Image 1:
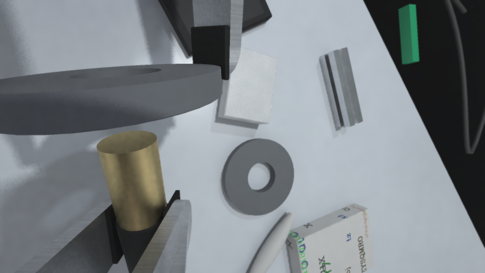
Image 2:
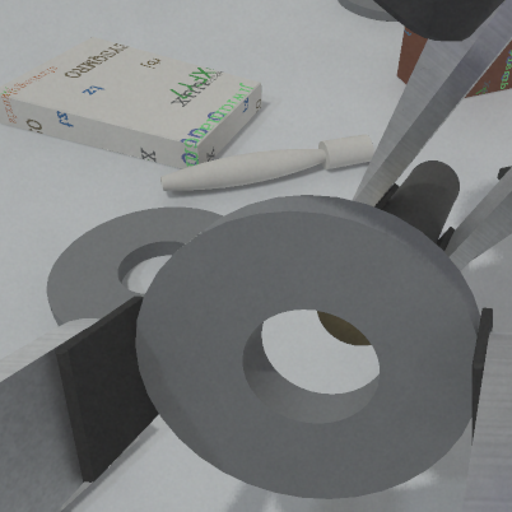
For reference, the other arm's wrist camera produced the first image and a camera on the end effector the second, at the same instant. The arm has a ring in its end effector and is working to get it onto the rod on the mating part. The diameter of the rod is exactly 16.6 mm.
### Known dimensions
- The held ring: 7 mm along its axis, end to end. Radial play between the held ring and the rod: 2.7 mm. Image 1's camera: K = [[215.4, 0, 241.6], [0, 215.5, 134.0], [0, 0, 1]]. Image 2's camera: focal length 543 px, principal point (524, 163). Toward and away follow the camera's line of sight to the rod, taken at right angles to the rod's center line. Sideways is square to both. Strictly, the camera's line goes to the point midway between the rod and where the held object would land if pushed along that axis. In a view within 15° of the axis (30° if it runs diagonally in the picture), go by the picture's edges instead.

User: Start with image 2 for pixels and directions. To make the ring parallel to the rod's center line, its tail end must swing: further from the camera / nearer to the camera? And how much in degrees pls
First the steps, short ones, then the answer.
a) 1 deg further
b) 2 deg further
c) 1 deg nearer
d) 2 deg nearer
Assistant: Leading end at (325, 342)
10 mm back along its center line: (304, 381)
If it were straight, that would be at (302, 378)
The difference has a component of 1.6 px further from the camera
At about 5.46 px/mm, that's 1.6 / 5.46 = 0.3 mm
Its tail end leans asin(0.3 / 10) = 2° that way, so its leading end points nearer to the camera
=> d
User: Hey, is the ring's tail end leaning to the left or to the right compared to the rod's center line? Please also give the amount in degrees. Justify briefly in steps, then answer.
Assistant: Leading end at (325, 342)
10 mm back along its center line: (304, 381)
If it were straight, that would be at (302, 378)
The difference has a component of 3.8 px to the right
At about 6.45 px/mm, that's 3.8 / 6.45 = 0.6 mm
Its tail end leans asin(0.6 / 10) = 3° that way, so its leading end points to the left
=> Right, 3 deg
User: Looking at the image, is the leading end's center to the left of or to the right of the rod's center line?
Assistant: Left
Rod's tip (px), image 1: (128, 140)
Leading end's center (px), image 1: (125, 98)
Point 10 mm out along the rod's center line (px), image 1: (121, 109)
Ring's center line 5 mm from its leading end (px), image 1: (120, 80)
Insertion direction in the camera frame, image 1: [-0.03, 0.92, 0.40]
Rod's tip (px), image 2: (357, 309)
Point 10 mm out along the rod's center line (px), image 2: (340, 337)
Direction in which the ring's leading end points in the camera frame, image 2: [-0.02, -0.30, 0.95]
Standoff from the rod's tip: 13.5 mm
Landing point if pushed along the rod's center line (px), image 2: (351, 303)
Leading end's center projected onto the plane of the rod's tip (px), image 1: (133, 141)
